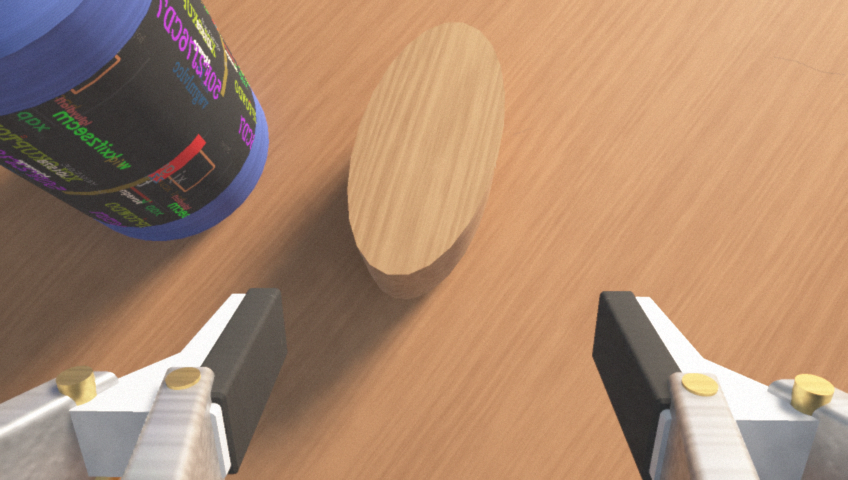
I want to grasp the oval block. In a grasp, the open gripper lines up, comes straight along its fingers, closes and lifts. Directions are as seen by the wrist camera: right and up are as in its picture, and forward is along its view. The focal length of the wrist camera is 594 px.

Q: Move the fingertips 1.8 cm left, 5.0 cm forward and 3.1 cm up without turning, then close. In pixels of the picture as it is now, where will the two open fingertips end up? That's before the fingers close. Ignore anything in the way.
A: [262, 181] and [475, 182]

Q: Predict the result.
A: A finger hits the oval block on the way in.

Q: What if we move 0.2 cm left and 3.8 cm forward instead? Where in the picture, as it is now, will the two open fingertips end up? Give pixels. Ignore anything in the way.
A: [312, 300] and [543, 302]
